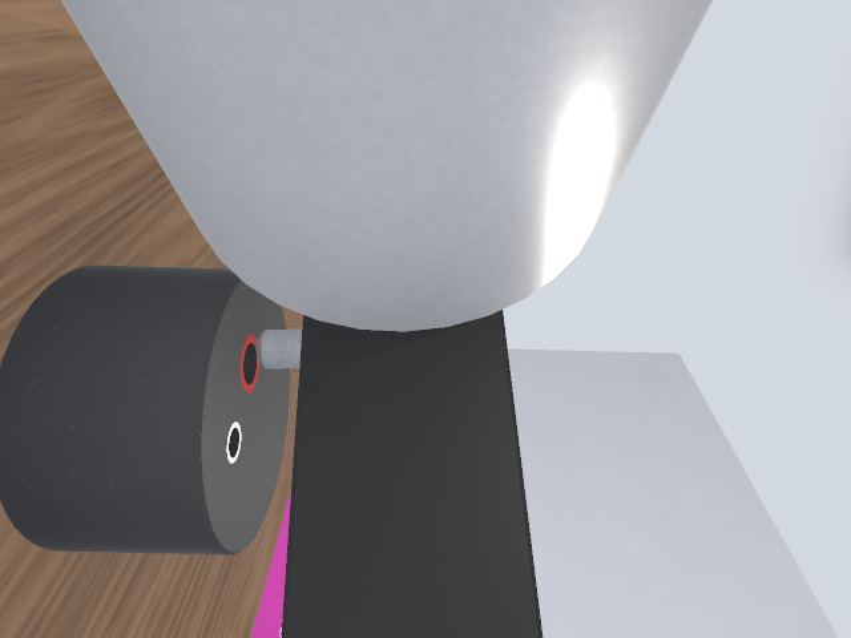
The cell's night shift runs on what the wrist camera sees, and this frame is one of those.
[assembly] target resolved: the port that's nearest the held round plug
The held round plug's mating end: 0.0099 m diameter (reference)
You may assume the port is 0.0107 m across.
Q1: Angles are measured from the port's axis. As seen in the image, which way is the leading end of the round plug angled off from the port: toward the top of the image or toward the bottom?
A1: bottom
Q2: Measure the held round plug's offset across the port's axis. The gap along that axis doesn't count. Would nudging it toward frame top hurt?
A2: Yes
